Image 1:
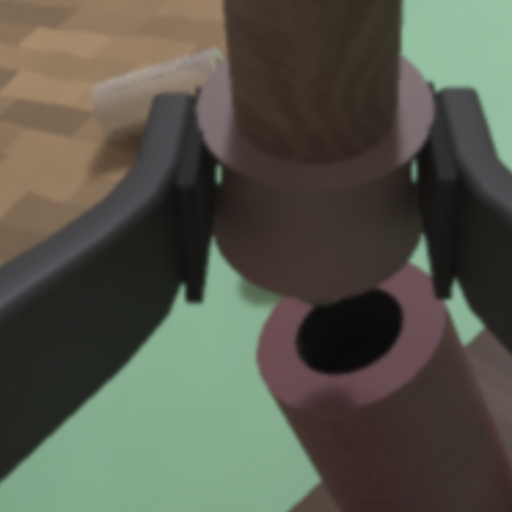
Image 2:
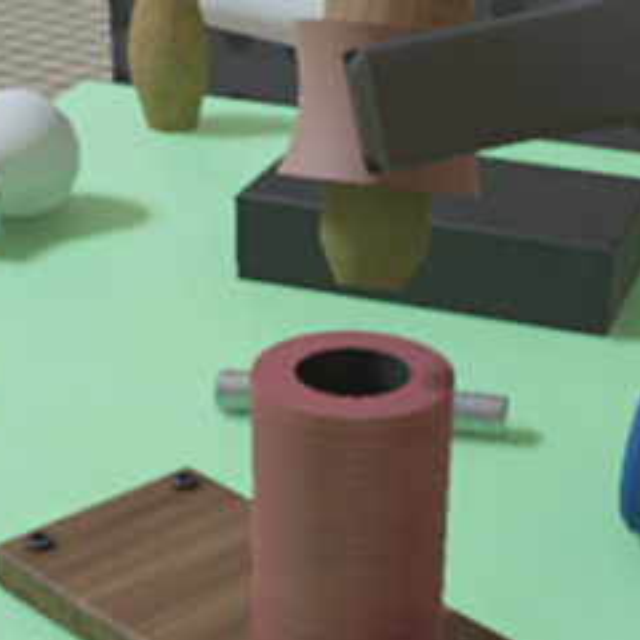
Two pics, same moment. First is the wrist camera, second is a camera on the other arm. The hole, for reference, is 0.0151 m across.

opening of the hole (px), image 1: (348, 329)
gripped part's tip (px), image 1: (318, 279)
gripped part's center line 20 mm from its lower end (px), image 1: (316, 168)
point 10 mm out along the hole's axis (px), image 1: (323, 278)
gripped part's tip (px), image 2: (369, 286)
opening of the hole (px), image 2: (353, 371)
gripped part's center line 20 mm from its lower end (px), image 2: (386, 119)
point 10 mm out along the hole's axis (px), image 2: (354, 298)
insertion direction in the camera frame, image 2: [-0.05, 0.83, 0.55]
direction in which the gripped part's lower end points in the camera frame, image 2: [-0.12, 0.96, 0.24]
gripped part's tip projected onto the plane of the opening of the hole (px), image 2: (367, 372)
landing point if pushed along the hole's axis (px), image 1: (348, 339)

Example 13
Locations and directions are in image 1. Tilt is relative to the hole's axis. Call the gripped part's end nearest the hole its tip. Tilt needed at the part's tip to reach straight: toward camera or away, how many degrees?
Toward, 12.8°

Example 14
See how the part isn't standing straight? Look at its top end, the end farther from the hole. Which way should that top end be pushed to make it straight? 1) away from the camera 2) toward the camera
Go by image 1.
1

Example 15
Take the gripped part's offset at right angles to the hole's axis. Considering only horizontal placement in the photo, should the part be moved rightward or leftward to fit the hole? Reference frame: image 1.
It should be moved rightward.

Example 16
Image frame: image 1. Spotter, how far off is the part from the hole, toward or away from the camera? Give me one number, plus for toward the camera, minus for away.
+1.7 mm

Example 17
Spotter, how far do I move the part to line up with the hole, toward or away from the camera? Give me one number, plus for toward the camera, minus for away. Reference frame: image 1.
-1.7 mm

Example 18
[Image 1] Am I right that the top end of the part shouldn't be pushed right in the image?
Yes

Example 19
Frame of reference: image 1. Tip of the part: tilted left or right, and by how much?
Left by 15.5°

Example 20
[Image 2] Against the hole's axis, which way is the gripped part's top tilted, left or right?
right

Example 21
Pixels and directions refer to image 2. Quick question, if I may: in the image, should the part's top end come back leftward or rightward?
It should come back 4.8° leftward.
